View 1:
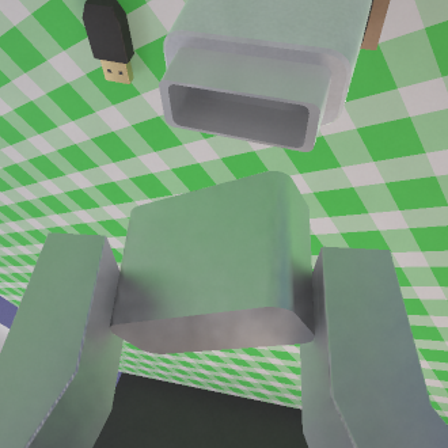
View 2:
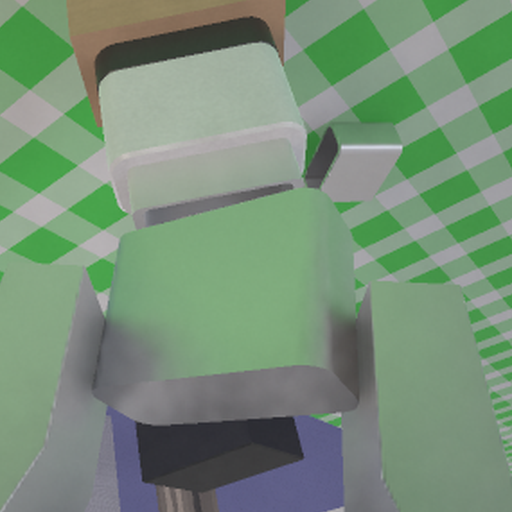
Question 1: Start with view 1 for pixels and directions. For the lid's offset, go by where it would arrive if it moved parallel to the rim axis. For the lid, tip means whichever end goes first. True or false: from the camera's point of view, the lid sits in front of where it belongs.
False

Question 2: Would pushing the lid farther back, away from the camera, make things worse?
Yes

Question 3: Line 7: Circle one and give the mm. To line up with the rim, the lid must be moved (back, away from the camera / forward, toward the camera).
Forward, toward the camera, 10.4 mm

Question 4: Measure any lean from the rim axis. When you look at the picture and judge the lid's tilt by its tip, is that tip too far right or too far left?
The tip is too far left.

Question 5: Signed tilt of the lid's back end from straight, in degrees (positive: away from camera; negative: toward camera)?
-4°

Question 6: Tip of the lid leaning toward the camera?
No

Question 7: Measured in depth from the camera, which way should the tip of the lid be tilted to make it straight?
Toward the camera

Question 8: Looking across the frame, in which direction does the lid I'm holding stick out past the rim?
To the right.

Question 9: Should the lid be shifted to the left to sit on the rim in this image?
Yes

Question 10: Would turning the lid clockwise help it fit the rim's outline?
Yes.

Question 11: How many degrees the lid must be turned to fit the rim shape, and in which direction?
24° clockwise

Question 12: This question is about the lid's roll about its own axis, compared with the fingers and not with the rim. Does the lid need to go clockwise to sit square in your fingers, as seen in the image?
Yes
